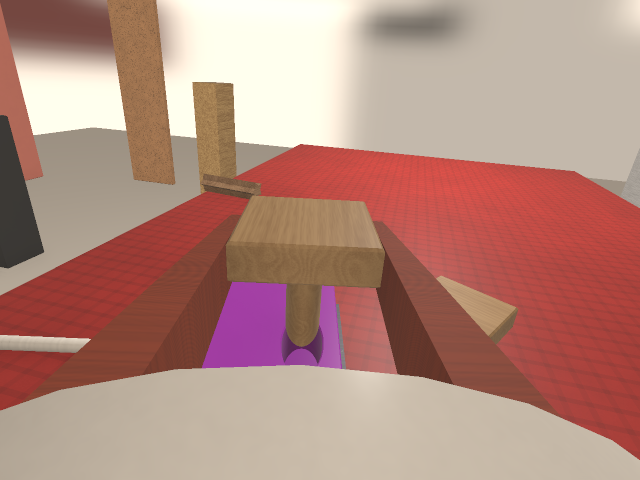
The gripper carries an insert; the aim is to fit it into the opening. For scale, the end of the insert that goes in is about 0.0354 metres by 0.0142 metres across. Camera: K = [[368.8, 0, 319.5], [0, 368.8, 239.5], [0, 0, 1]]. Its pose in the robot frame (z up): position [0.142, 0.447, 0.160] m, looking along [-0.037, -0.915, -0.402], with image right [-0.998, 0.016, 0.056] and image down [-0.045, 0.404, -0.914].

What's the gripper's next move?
It's lined up and straight, so slide it straight in.
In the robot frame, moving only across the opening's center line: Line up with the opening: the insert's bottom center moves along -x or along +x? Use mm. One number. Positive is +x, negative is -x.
-0.2
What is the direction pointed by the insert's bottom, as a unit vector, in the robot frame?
[0.00, 0.00, -1.00]
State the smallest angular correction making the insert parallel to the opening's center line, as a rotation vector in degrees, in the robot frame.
[0, 0, 0]
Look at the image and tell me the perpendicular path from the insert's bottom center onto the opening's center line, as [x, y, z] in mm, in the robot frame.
[-0.2, 0.2, 0.0]
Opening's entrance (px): [302, 341]
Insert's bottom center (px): [302, 320]
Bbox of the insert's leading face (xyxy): [287, 298, 316, 346]
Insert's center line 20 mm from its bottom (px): [304, 278]
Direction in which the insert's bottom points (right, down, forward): [-0.06, 0.91, 0.40]
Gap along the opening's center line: 10.9 mm
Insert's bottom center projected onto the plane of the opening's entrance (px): [301, 340]
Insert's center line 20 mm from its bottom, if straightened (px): [304, 278]
